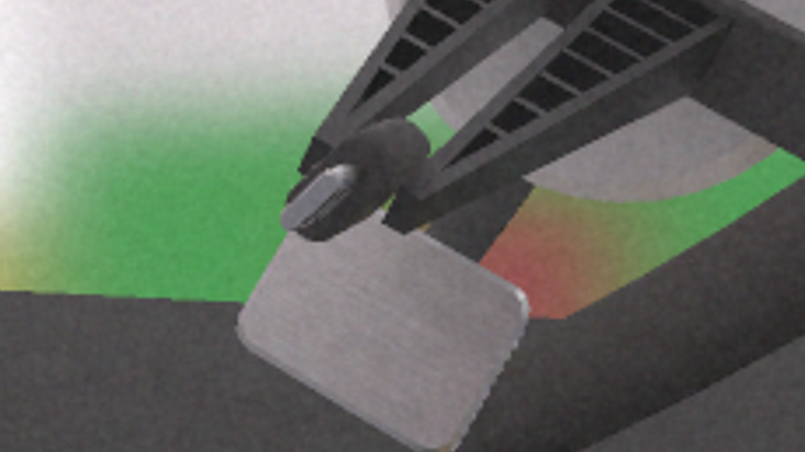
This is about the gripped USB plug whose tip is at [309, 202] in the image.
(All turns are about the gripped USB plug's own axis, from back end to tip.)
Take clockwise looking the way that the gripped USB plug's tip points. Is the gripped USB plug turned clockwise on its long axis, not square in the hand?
No
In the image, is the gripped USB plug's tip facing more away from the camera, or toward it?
Toward
